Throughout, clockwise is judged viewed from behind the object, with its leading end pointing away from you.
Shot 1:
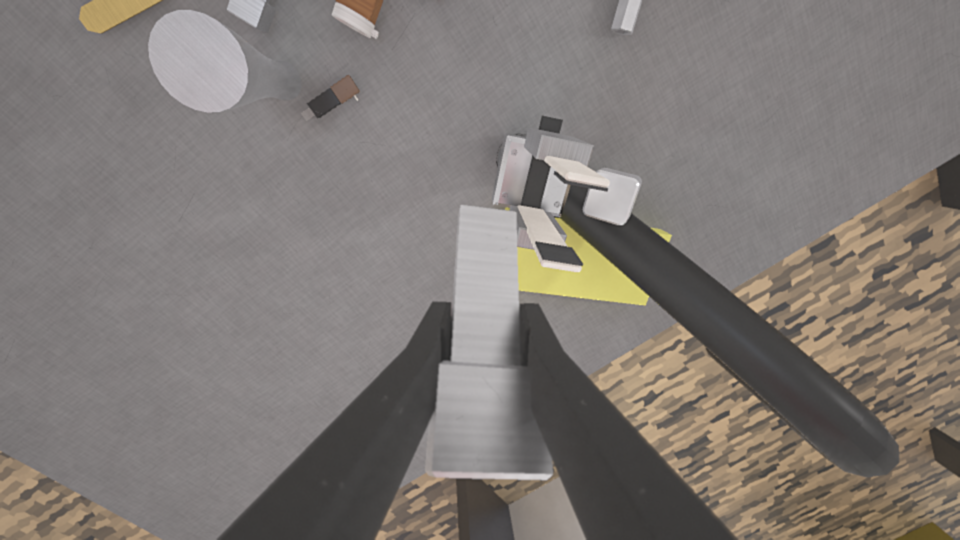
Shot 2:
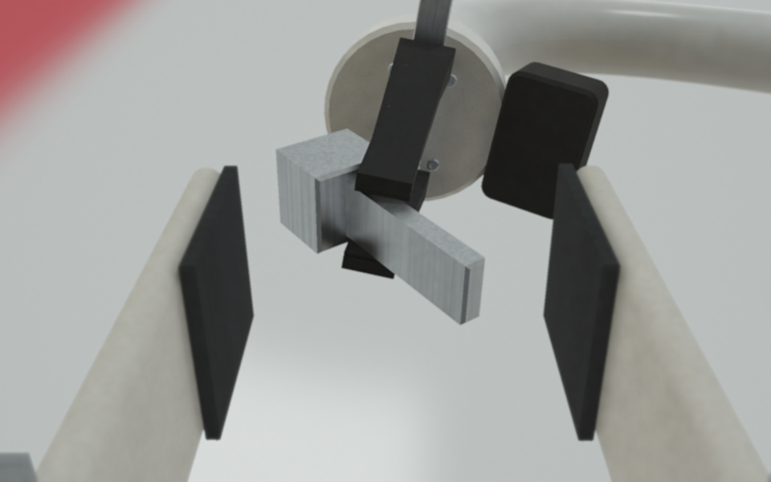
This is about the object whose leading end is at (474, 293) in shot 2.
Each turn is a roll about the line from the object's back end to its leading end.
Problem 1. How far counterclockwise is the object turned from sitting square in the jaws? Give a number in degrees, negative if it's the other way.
-11
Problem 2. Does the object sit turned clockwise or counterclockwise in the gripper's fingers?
Clockwise
